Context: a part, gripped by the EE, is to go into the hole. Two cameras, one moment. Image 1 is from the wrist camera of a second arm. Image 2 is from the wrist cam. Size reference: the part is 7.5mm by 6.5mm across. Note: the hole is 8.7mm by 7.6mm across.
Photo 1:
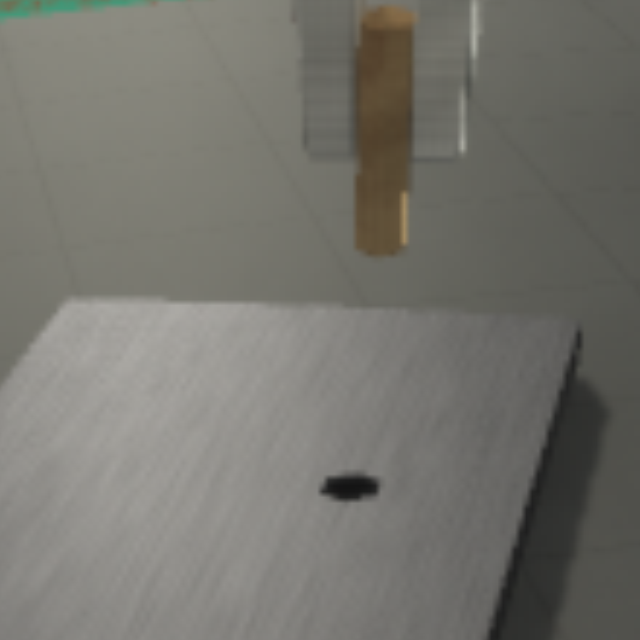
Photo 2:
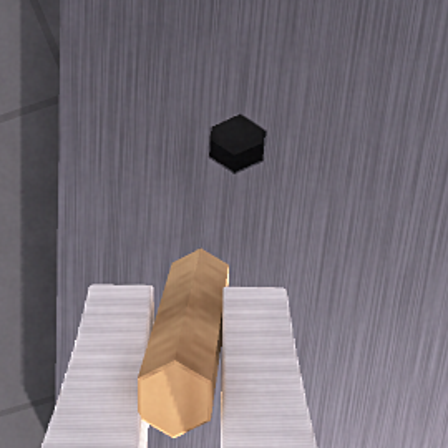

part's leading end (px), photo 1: (381, 245)
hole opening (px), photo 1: (350, 487)
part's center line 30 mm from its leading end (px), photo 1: (386, 46)
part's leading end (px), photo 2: (200, 278)
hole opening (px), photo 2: (237, 144)
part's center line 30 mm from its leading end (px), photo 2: (178, 381)
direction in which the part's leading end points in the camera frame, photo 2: [0.07, -0.34, 0.94]
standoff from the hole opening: 35.5 mm
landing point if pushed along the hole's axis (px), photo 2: (205, 160)
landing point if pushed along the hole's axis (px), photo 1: (384, 480)

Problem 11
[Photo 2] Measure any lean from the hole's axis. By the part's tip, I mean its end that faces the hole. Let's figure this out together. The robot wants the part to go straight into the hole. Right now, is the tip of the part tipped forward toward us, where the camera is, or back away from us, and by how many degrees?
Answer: Back away from us, 10 degrees.

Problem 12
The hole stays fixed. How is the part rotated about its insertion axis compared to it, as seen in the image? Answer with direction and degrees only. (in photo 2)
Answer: counterclockwise 4 degrees

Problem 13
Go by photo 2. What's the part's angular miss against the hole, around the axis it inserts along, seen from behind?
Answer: 4 degrees counterclockwise

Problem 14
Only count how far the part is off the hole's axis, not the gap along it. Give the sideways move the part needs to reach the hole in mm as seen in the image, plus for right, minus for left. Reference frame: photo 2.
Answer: +4.4 mm

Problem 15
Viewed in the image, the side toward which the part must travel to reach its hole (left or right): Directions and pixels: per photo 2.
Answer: Right

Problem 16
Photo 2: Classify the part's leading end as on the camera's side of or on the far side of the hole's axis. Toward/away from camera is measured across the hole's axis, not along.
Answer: far side

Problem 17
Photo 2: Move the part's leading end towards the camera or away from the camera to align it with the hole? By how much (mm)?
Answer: towards, 2.4 mm

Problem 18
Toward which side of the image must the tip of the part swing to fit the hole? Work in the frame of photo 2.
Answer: Left

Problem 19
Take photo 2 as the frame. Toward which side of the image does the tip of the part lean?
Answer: Right
